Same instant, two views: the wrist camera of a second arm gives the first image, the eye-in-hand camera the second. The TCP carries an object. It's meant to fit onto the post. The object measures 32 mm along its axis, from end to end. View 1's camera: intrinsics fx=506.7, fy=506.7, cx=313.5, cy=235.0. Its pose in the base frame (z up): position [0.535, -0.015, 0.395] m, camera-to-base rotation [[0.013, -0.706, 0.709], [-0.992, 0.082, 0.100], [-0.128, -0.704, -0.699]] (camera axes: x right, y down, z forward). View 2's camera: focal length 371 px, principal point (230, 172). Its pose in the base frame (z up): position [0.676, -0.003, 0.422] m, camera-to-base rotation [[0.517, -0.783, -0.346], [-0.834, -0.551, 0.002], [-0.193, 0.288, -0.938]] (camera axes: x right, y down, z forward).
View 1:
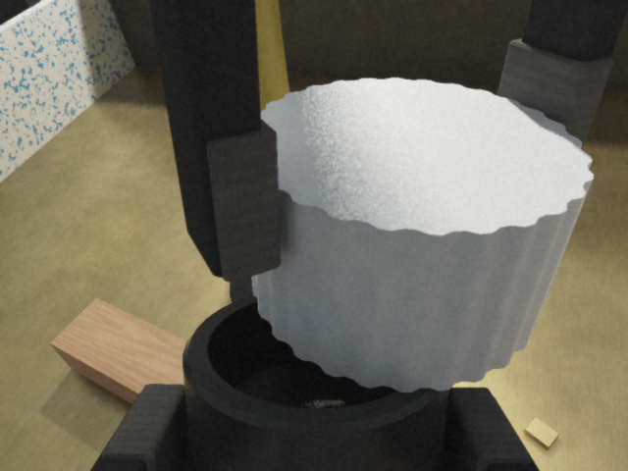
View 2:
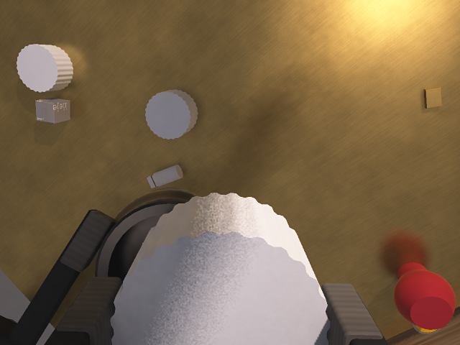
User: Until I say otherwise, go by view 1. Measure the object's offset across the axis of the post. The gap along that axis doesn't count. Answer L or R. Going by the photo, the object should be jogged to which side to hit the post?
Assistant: L
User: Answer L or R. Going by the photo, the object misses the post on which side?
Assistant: R
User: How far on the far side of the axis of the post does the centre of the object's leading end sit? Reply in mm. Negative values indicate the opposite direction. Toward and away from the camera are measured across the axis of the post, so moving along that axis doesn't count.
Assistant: +12
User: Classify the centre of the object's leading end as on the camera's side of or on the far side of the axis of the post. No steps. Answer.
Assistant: far side
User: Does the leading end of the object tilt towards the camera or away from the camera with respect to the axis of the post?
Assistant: away
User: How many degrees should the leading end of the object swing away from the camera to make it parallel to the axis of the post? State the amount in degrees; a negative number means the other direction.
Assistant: -17.4
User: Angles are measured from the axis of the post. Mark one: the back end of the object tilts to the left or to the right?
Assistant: right
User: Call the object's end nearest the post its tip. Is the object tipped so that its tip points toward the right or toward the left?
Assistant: Its tip points toward the left.
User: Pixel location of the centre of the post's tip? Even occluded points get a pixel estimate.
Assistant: (316, 339)
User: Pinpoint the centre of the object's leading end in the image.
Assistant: (391, 276)
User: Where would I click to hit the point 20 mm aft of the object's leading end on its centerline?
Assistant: (402, 194)
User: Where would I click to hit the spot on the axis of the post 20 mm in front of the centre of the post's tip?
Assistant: (317, 242)
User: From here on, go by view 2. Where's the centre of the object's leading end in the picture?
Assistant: (222, 272)
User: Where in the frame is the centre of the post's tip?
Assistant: (168, 271)
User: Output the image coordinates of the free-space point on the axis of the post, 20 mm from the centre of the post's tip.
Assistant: (167, 287)
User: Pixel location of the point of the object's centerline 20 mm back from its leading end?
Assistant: (221, 306)
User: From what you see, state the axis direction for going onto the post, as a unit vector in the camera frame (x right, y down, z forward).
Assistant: [-0.15, 0.02, 0.99]
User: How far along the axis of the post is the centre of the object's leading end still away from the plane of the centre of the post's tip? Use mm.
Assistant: 9 mm
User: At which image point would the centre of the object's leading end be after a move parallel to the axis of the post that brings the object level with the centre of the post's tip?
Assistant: (219, 266)
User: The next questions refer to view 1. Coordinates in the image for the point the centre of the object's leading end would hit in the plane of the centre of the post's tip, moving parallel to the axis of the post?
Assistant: (388, 314)
